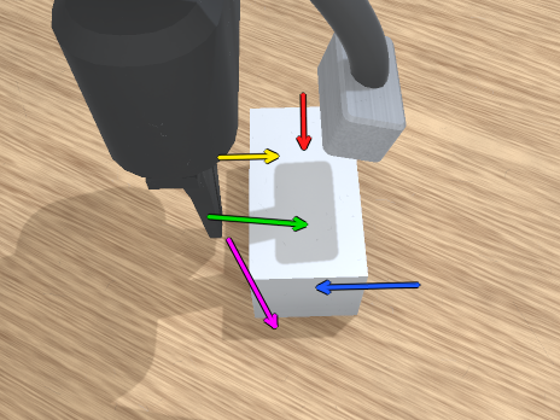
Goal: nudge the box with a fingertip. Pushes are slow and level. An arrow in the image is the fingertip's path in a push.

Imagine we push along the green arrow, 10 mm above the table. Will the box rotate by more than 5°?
No.
